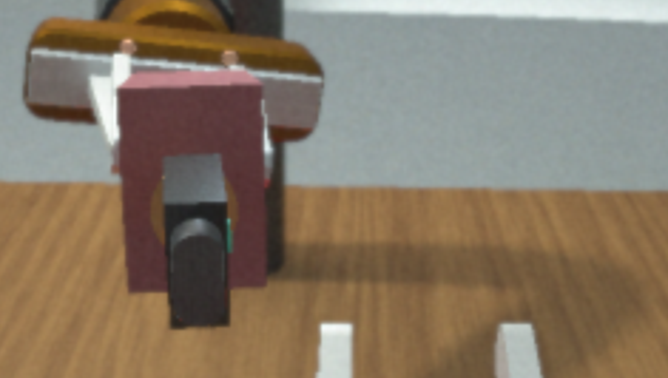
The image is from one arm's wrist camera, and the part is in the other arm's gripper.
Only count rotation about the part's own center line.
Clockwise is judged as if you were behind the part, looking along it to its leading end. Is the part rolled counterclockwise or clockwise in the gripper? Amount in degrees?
8° clockwise
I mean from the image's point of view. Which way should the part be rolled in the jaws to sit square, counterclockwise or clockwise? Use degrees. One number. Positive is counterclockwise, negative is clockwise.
-8
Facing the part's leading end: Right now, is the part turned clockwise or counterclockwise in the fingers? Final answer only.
Counterclockwise
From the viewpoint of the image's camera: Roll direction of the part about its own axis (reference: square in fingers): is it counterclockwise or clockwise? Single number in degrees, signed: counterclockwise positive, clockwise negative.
8
